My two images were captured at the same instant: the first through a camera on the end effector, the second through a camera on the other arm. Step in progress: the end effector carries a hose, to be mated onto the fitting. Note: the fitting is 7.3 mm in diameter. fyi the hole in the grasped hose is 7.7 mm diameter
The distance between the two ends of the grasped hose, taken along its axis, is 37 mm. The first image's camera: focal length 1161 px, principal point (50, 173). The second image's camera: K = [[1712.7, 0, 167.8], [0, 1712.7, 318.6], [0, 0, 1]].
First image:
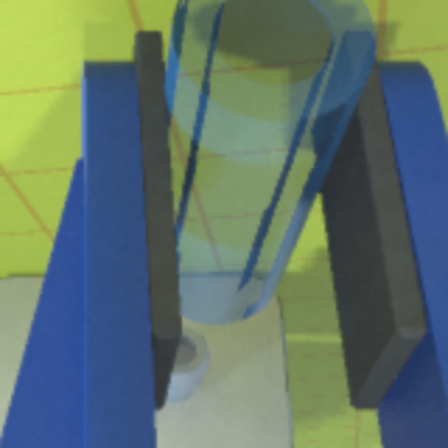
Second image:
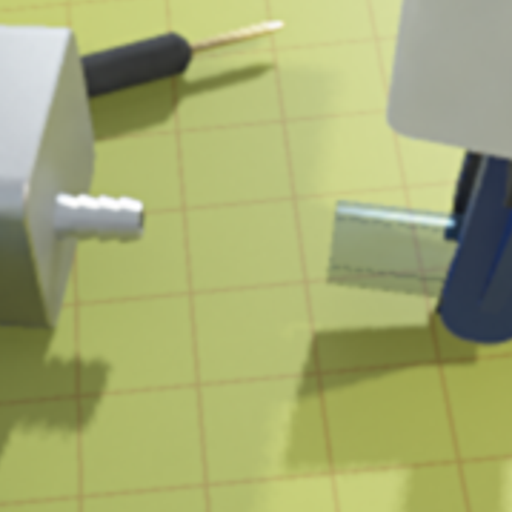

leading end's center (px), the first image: (212, 259)
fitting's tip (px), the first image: (180, 349)
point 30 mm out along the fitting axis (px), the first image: (205, 273)
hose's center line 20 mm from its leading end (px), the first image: (240, 157)
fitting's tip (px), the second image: (141, 221)
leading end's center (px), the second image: (331, 241)
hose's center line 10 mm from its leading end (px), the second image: (397, 249)
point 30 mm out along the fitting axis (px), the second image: (336, 231)
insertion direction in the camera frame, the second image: [-0.98, -0.06, 0.16]
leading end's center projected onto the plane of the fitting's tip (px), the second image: (141, 231)
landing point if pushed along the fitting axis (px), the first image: (186, 336)

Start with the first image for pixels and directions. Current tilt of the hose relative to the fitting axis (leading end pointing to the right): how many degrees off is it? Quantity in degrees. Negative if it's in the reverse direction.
-1

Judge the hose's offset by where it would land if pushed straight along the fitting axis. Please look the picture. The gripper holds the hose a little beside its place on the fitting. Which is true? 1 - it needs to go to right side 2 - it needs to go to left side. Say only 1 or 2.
2

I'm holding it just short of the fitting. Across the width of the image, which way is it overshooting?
To the right.

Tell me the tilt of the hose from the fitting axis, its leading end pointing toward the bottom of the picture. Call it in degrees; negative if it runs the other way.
5

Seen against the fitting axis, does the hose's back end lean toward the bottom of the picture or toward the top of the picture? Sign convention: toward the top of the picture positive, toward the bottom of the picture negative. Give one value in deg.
5

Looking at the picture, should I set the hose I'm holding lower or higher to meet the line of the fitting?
lower

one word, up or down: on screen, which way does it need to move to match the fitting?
down

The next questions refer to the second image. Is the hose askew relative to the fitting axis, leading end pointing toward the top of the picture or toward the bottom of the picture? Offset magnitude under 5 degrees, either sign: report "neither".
neither

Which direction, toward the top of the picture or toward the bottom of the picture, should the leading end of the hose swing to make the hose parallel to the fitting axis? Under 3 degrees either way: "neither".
down

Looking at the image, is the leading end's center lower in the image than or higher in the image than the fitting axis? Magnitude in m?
0.0016 m lower

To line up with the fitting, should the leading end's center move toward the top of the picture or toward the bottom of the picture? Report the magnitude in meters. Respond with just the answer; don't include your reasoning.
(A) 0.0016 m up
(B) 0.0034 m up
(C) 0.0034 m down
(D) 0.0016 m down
A
